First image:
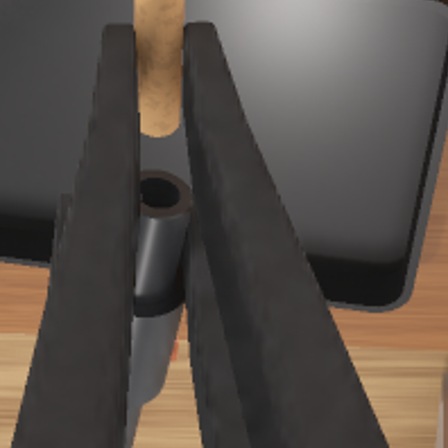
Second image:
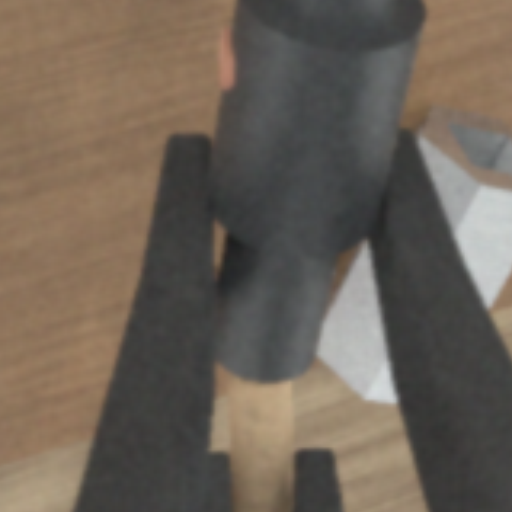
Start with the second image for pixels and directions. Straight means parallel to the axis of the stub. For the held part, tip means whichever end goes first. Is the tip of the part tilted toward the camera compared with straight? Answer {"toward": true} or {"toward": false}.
{"toward": false}
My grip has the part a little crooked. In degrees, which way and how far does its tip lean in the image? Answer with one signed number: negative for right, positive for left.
9°
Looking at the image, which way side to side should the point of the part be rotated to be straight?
Right
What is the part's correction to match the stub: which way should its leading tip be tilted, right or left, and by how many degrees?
Right, 9 degrees
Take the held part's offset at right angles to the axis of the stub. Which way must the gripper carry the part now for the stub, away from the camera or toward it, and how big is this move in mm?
Away from the camera, 7.2 mm.
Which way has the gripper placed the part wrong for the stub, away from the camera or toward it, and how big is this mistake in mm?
Toward the camera, 7.2 mm.
